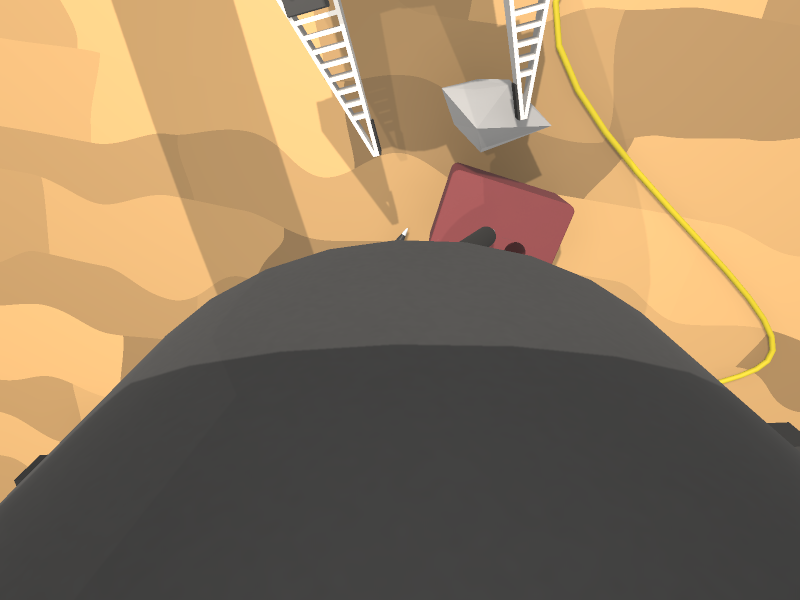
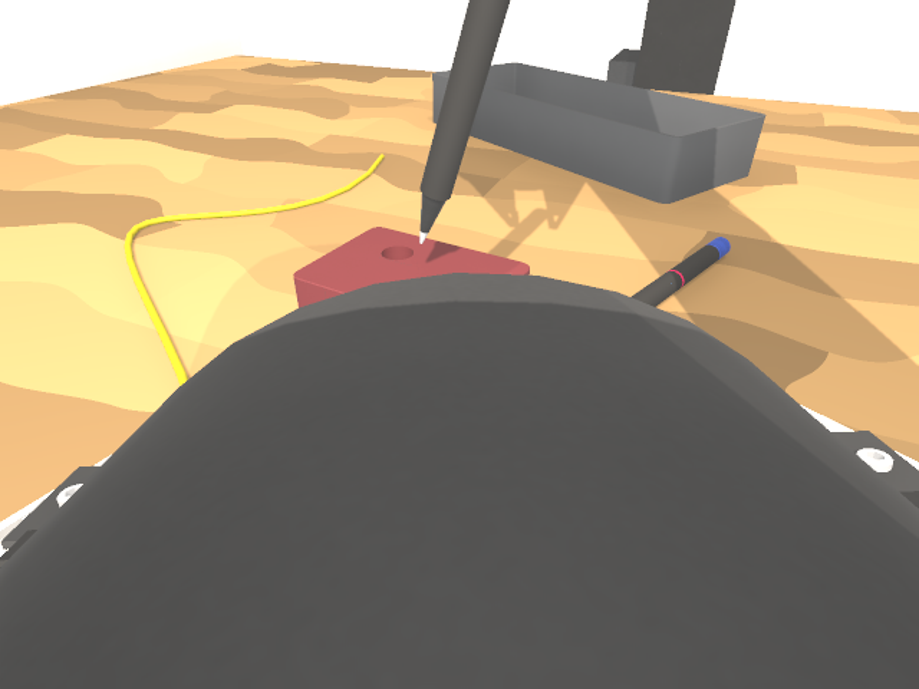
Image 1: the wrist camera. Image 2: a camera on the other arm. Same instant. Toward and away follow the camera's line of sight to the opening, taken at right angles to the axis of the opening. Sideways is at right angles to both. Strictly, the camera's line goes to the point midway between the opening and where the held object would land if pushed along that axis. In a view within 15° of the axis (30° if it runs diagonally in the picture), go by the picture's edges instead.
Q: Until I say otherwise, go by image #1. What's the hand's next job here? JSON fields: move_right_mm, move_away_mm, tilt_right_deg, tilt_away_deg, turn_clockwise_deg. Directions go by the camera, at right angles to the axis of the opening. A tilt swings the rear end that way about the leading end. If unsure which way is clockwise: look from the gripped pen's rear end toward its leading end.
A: {"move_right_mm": 5.4, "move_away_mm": 19.0, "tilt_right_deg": 13, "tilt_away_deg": 11, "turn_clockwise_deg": 0}

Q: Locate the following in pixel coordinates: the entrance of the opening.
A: (514, 252)

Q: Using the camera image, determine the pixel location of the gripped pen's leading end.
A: (493, 230)

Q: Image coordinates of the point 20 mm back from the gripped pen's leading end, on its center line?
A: (485, 236)

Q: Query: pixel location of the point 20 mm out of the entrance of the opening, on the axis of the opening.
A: (519, 263)

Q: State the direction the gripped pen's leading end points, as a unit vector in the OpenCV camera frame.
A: [0.37, -0.27, 0.89]

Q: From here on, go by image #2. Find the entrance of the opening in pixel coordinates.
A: (397, 252)

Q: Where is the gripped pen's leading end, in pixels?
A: (421, 243)

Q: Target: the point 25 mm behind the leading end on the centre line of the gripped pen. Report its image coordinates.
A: (440, 173)

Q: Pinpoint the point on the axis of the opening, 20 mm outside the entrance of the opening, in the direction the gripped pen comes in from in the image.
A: (394, 199)

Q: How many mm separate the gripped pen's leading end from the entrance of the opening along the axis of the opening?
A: 11.8 mm

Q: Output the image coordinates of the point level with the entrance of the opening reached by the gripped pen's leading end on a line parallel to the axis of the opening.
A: (422, 275)

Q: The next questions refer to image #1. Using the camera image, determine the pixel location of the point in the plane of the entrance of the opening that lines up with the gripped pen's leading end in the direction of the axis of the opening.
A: (491, 225)
